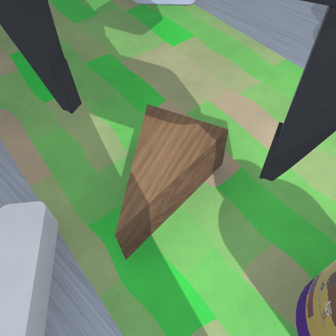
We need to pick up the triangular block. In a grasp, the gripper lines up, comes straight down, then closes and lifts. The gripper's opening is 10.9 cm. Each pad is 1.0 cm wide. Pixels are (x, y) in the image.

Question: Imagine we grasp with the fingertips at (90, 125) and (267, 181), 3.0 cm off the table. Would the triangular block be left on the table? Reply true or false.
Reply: false
